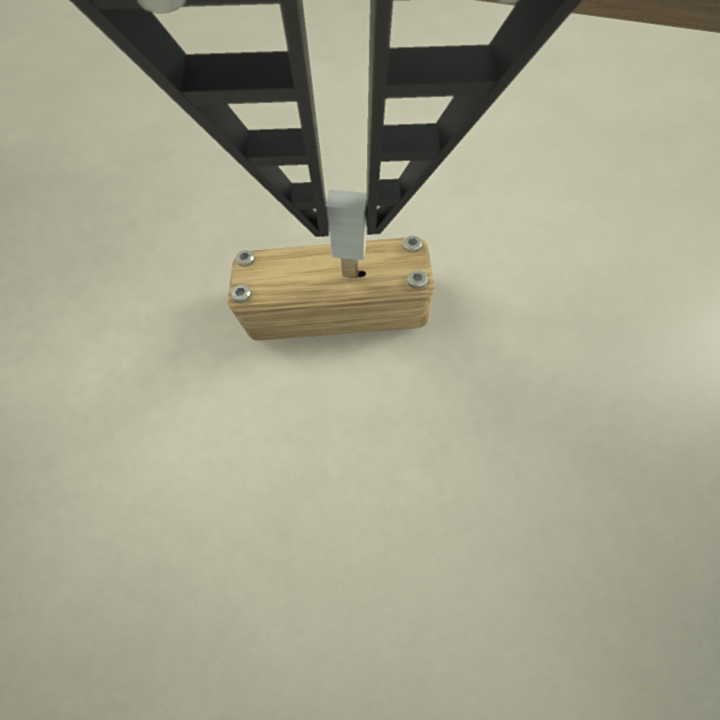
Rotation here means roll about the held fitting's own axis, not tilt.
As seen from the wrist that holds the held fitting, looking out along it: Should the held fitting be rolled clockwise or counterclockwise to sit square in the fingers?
Counterclockwise
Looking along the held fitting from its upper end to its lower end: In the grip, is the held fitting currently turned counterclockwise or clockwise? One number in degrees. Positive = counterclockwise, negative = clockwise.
-9
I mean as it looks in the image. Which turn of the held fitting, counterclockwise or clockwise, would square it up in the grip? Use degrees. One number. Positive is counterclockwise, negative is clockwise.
+9
